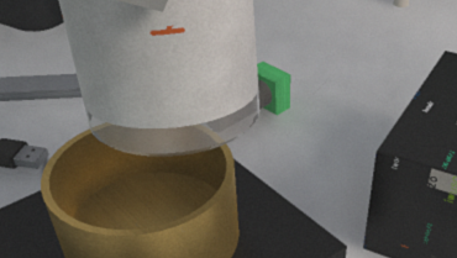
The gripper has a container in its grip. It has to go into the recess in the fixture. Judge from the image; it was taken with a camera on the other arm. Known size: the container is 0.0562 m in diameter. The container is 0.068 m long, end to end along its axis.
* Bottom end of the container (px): (176, 119)
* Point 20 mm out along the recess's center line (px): (129, 122)
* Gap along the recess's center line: 20.7 mm

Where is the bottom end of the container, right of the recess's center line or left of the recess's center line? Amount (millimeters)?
Right, 15.5 mm

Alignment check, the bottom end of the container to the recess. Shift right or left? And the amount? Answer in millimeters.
Left, 15.5 mm
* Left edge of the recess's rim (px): (49, 182)
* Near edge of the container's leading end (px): (185, 154)

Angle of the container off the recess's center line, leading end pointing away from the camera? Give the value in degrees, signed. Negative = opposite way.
-9

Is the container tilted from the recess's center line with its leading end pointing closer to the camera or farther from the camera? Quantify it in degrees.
Closer, 9°
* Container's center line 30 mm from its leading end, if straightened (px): (164, 35)
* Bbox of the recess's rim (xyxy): [49, 119, 226, 229]
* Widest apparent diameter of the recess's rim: 179 px
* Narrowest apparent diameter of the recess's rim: 107 px
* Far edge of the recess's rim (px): (132, 120)
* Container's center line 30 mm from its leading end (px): (163, 29)
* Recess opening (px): (139, 169)
